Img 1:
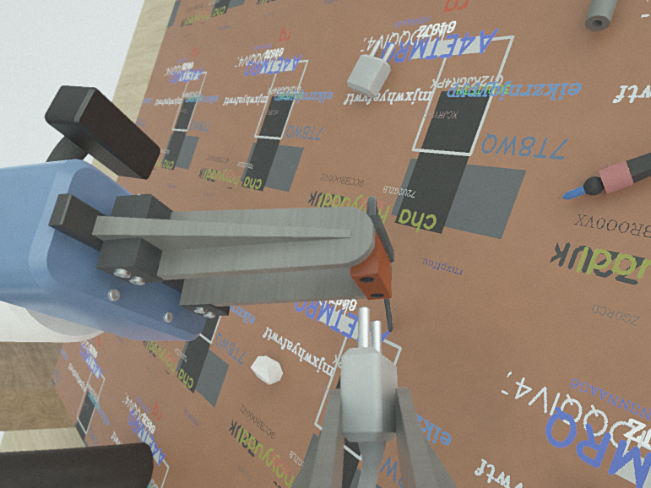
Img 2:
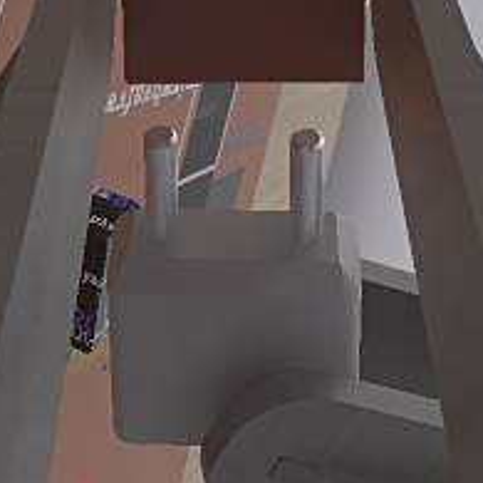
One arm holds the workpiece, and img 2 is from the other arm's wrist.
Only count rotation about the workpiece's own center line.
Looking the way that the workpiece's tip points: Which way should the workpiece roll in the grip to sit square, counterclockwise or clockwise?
clockwise
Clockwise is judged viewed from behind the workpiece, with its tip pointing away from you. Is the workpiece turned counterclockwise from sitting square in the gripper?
yes
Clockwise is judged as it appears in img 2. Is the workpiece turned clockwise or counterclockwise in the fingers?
clockwise
